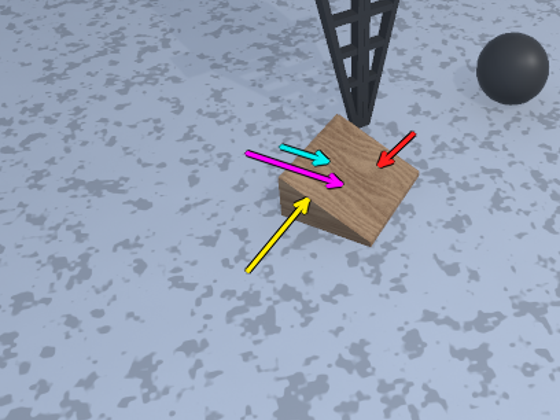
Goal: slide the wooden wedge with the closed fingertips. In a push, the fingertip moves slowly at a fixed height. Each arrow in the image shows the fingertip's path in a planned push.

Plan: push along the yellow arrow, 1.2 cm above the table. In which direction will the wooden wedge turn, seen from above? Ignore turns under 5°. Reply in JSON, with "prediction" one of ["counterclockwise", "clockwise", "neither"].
{"prediction": "neither"}
